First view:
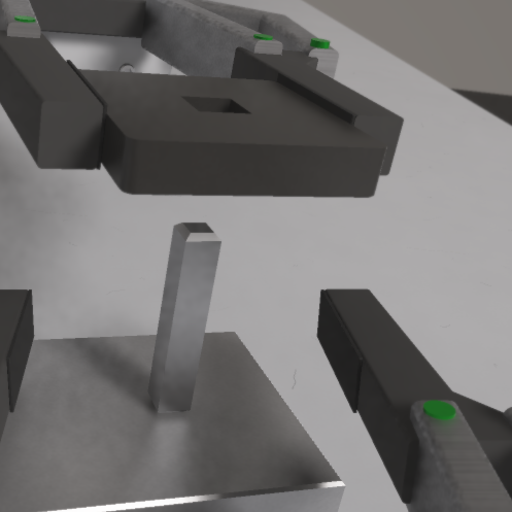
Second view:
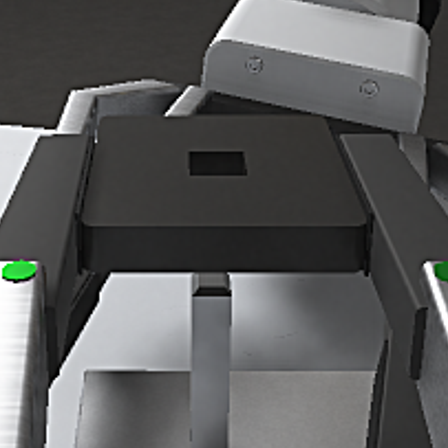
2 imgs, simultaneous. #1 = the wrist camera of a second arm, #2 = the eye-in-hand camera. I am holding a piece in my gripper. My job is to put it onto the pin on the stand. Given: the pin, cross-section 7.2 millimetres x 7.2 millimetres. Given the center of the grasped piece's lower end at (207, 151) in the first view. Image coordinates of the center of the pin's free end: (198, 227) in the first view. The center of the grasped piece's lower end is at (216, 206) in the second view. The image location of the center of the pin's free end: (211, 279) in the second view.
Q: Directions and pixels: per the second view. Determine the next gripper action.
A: It's lined up and straight, so guide it straight on.
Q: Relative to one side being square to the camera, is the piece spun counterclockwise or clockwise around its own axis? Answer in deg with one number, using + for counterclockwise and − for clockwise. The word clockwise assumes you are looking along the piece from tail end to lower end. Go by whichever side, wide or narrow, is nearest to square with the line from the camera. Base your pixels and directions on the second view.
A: 3
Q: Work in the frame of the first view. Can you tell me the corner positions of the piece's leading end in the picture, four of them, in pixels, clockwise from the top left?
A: (64, 111), (267, 120), (379, 198), (121, 195)
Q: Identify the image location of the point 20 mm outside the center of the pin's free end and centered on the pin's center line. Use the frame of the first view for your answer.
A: (215, 125)
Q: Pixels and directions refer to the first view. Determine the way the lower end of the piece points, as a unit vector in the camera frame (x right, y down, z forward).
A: [-0.12, 0.91, 0.41]
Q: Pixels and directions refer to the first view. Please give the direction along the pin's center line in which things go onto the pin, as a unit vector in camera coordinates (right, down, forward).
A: [-0.12, 0.90, 0.41]
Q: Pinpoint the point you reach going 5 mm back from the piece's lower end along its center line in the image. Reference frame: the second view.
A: (216, 181)
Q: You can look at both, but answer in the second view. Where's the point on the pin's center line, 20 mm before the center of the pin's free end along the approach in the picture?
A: (212, 182)
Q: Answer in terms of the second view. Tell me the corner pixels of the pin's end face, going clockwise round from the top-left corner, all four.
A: (197, 272), (223, 272), (225, 286), (198, 286)
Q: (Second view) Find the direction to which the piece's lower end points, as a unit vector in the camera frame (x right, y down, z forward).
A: [0.01, 0.94, 0.35]
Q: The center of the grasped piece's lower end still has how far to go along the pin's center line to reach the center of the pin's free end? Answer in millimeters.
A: 15.2 mm
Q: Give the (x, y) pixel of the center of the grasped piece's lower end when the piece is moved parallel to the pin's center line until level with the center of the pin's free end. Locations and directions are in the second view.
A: (215, 279)
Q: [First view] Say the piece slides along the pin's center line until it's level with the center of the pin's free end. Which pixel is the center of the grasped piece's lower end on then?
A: (194, 227)
